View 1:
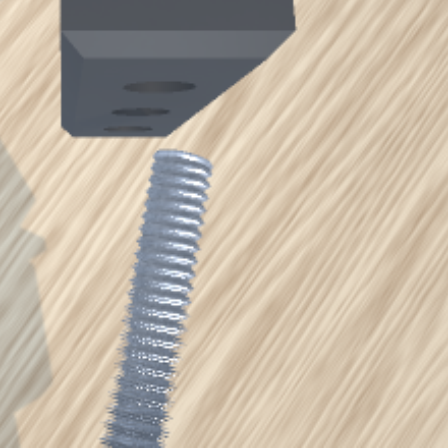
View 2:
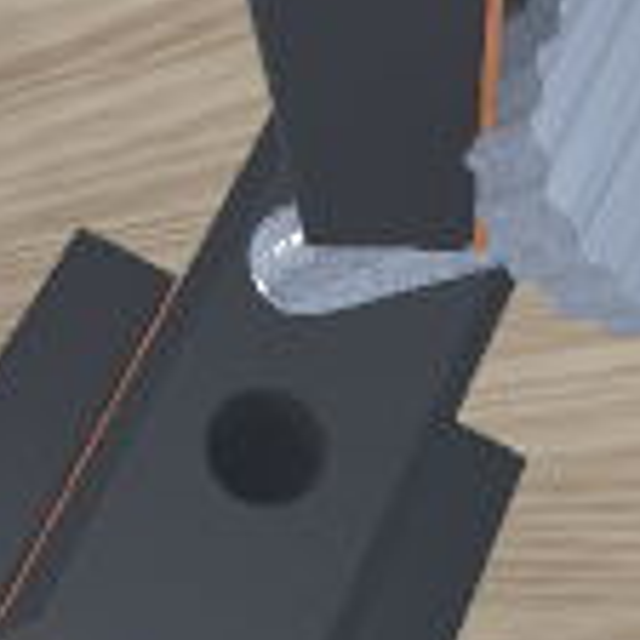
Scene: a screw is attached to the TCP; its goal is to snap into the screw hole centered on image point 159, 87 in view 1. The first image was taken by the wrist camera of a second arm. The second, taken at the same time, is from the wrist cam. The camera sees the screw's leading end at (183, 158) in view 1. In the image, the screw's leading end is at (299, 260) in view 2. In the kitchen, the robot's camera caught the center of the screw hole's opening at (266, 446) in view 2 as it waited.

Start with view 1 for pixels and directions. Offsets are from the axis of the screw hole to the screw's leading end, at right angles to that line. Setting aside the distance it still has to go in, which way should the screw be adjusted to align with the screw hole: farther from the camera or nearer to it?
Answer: Nearer
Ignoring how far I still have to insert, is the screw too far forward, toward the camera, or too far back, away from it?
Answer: It's too far back.
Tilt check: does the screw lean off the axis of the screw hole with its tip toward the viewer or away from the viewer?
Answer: Away
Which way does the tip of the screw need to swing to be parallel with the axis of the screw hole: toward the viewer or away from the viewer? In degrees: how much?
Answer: Toward, 11°
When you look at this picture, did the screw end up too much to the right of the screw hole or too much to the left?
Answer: right
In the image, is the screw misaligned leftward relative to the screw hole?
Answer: No
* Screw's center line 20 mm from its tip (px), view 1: (154, 322)
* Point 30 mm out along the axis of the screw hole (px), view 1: (169, 363)
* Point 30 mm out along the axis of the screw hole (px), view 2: (371, 298)
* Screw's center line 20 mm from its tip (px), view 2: (417, 222)
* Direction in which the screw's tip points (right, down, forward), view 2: [-0.41, 0.12, 0.90]
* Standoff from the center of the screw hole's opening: 7.6 mm
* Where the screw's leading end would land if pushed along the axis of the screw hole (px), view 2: (276, 298)
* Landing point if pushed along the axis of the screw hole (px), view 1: (180, 99)
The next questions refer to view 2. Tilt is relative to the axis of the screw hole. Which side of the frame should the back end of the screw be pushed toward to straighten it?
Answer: Left
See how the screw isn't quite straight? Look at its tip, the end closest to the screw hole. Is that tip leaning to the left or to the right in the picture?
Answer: Left
